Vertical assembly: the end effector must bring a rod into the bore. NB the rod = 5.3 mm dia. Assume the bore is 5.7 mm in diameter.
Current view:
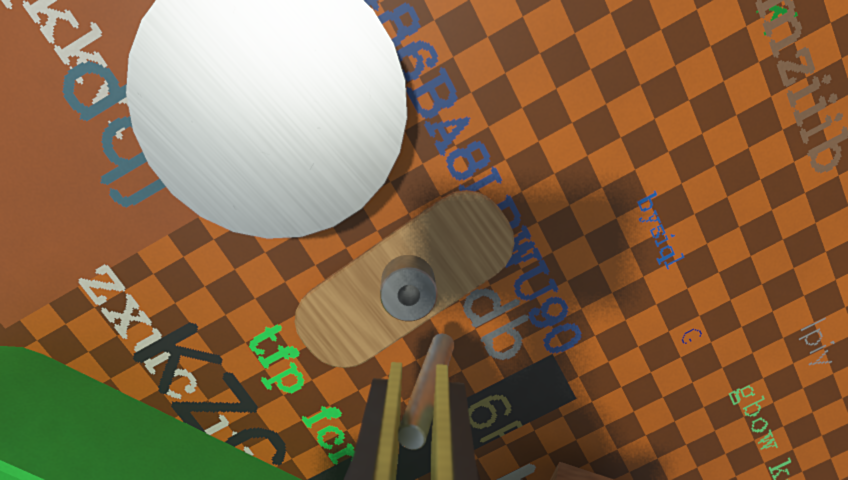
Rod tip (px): [443, 343]
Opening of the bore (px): [408, 295]
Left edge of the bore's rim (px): [397, 296]
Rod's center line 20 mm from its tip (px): [426, 391]
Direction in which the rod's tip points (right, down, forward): [0.20, -0.31, 0.93]
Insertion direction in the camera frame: [-0.05, -0.27, 0.96]
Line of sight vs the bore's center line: 21°
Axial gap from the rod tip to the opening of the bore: 9.2 mm
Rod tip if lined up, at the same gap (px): [409, 310]
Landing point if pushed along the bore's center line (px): [440, 326]
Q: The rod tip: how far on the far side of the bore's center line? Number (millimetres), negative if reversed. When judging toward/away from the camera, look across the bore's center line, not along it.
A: +9.4
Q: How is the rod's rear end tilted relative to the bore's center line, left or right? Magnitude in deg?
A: 15° left
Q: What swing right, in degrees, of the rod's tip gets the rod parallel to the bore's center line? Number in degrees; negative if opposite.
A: -15
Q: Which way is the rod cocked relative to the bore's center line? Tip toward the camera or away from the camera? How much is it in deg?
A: 1° toward
